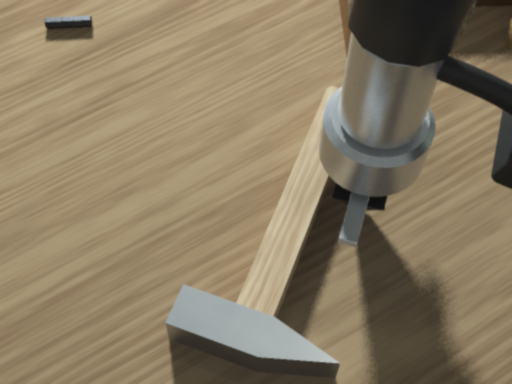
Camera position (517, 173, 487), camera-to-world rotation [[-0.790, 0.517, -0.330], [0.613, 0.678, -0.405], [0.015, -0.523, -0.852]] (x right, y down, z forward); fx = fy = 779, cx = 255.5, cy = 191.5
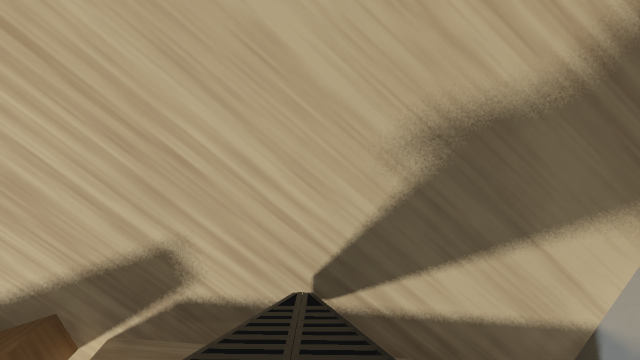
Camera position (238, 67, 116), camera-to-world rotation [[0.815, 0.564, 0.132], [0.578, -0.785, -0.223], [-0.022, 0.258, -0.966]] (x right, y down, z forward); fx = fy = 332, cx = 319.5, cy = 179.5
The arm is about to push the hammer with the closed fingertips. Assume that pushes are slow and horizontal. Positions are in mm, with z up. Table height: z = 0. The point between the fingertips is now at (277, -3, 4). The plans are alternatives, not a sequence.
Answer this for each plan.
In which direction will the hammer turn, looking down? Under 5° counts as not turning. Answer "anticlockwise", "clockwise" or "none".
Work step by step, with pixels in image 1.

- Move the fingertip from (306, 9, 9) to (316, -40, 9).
Center of mass: (246, 319)
Path: (339, 234) to (283, 194)
Looking along the push, its line passes 92 mm right of the center of mass.
Pushing on the right turns it counterclockwise.
Answer: anticlockwise

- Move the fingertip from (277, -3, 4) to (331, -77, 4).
Center of mass: (246, 319)
Path: (358, 204) to (237, 173)
Looking along the push, its line passes 112 mm right of the center of mass.
Pushing on the right turns it counterclockwise.
Answer: anticlockwise
